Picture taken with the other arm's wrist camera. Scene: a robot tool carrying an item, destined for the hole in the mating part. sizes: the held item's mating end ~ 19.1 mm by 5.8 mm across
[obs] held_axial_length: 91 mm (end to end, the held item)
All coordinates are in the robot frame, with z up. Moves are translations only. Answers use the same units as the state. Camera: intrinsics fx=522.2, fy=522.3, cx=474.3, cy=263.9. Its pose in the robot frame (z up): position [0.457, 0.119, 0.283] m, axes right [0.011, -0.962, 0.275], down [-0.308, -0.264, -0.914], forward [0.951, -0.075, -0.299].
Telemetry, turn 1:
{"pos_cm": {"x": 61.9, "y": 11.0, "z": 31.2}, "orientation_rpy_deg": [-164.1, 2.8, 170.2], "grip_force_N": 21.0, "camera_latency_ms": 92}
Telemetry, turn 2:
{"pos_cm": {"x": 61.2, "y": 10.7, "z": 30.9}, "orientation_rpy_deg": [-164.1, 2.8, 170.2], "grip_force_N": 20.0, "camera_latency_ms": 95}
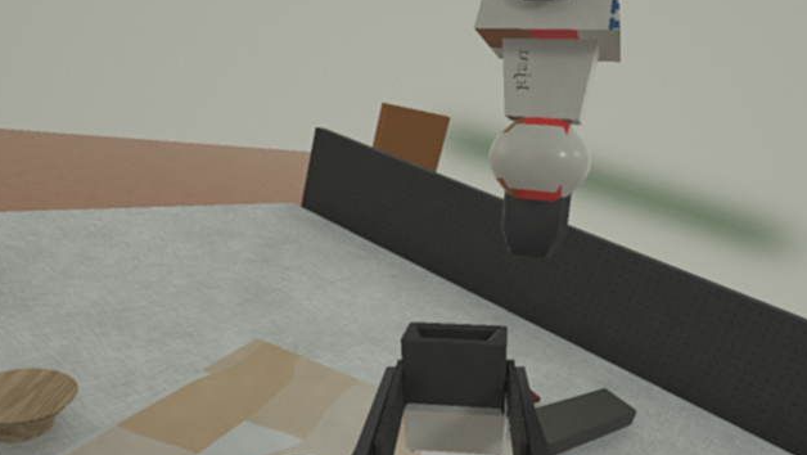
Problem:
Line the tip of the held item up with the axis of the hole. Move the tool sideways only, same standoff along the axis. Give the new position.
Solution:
{"x": 58.3, "y": 12.6, "z": 30.4}

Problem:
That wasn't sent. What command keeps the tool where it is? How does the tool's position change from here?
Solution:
{"x": 0.0, "y": 0.0, "z": 0.0}
